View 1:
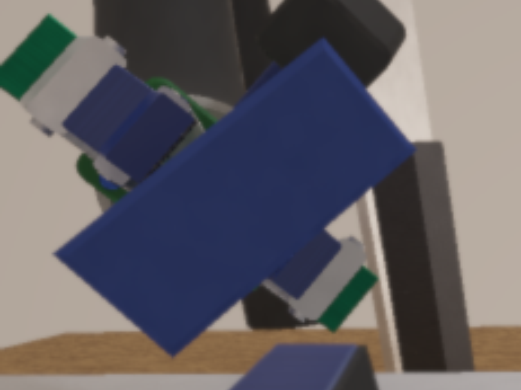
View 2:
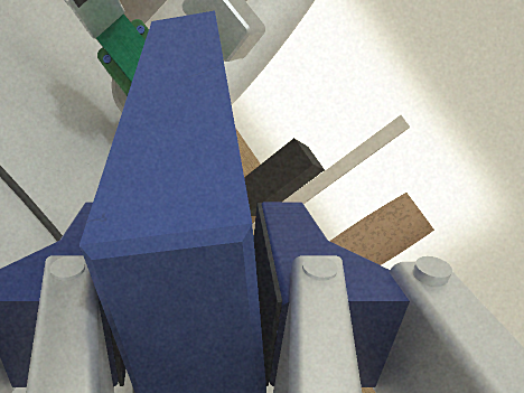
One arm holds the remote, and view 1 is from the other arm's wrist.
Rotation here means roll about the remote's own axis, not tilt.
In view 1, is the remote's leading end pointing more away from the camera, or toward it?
Toward
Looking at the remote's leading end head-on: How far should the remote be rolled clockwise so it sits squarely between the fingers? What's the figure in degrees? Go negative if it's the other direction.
-9
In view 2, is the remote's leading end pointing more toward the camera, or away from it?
Away
